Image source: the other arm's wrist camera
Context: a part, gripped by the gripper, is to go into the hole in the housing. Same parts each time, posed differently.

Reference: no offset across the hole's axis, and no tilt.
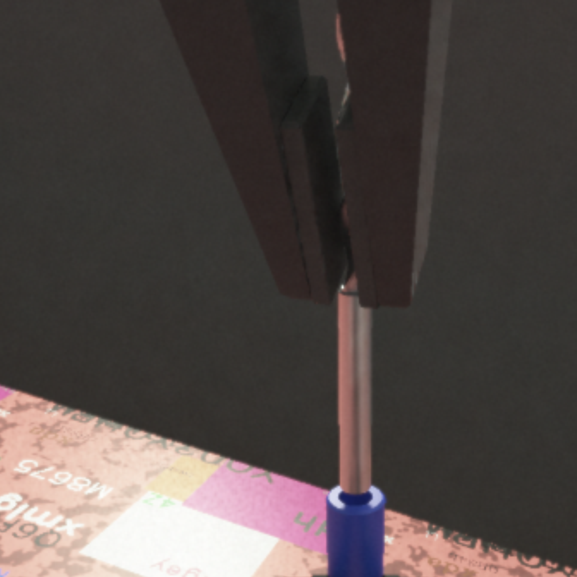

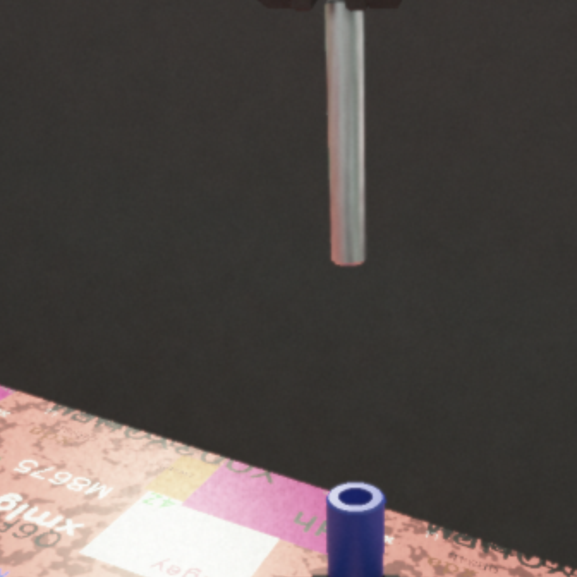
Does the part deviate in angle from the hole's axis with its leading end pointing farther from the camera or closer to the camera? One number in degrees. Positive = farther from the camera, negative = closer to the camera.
-5
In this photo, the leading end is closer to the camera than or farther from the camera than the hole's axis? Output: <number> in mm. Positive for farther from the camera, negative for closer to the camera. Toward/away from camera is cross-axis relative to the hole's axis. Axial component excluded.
-1.1
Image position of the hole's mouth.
(355, 496)
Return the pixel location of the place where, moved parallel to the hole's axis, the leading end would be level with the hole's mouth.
(349, 501)
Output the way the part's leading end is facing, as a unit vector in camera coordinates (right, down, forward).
[0.02, 0.94, 0.35]

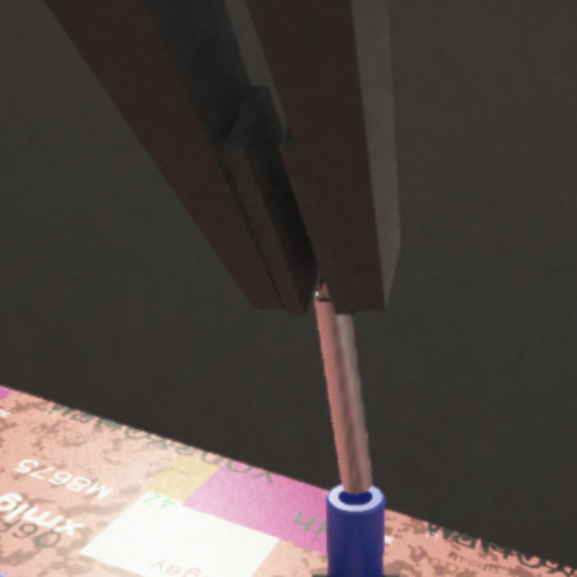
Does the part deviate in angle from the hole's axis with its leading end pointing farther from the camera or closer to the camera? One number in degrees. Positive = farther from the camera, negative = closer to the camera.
5
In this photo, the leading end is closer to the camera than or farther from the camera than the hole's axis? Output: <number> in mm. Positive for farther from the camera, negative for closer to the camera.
-1.0
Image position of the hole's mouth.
(355, 496)
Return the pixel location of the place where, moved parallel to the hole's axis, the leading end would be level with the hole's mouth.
(357, 500)
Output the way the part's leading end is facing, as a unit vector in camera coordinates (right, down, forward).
[0.11, 0.86, 0.50]

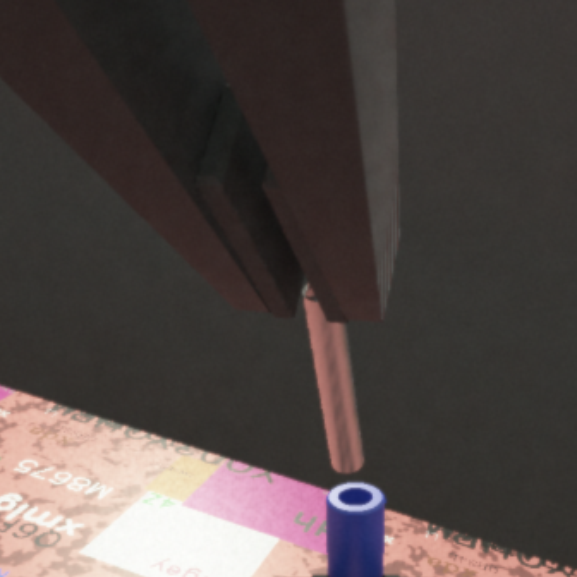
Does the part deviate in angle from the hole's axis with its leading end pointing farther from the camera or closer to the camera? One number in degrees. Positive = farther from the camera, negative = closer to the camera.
19
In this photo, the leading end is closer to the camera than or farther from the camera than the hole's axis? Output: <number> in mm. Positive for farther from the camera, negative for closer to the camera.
-3.5
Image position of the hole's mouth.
(355, 496)
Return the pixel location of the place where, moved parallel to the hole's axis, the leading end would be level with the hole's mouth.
(348, 511)
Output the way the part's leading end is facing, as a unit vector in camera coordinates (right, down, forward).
[0.09, 0.71, 0.70]

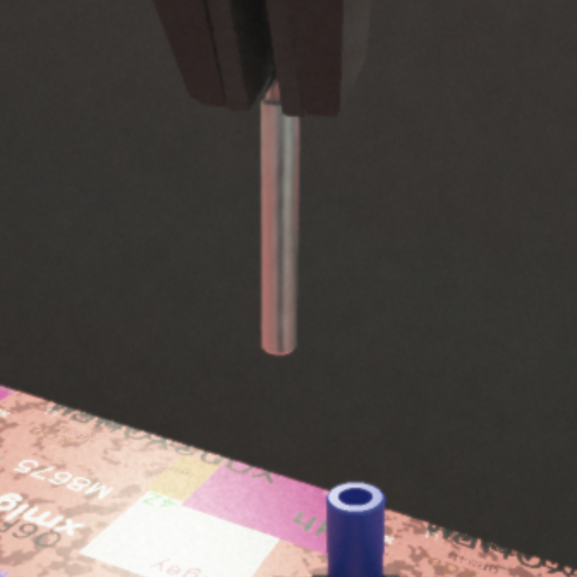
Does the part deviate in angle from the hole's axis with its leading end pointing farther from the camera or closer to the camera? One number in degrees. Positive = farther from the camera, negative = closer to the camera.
2
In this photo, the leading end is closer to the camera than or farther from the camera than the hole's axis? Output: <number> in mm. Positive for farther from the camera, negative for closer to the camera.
-4.9
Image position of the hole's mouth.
(355, 496)
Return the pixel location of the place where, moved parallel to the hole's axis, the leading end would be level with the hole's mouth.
(286, 518)
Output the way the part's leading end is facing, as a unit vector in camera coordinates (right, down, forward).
[-0.05, 0.89, 0.46]

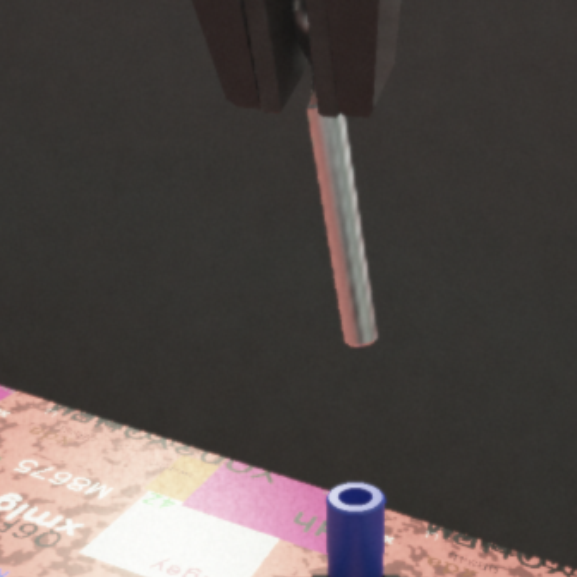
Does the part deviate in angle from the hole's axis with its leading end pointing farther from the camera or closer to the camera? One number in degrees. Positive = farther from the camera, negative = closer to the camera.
-3
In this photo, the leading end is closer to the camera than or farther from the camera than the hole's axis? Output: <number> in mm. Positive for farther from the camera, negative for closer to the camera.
-1.2
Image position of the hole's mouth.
(355, 496)
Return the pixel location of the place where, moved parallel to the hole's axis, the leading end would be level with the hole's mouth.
(361, 501)
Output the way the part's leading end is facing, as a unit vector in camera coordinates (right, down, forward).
[0.15, 0.91, 0.38]

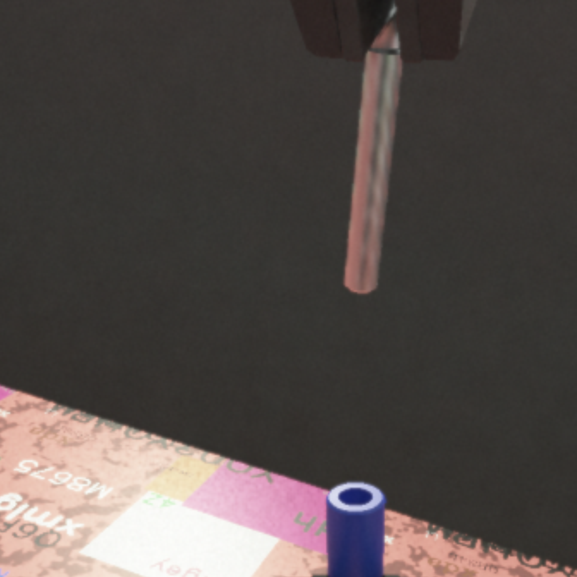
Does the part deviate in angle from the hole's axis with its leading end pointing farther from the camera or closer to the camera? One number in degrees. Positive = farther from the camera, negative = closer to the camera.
7
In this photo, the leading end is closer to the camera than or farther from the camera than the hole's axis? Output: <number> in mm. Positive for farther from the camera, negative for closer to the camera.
2.8
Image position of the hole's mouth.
(355, 496)
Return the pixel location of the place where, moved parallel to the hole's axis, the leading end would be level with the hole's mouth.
(359, 485)
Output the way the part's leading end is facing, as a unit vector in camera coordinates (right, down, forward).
[-0.09, 0.84, 0.53]

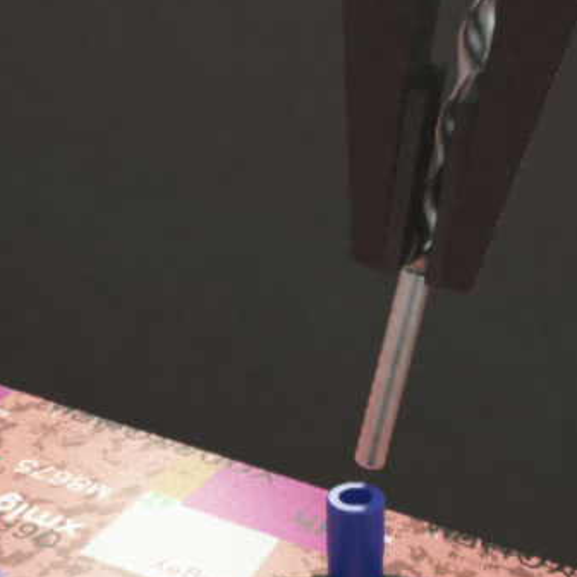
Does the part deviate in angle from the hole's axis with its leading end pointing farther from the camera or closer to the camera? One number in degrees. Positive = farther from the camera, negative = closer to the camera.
-6
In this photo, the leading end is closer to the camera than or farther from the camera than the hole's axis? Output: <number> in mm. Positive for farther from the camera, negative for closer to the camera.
5.4
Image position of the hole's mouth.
(355, 496)
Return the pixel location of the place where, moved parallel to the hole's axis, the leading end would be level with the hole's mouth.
(368, 475)
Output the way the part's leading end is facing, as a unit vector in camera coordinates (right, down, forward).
[-0.22, 0.92, 0.33]
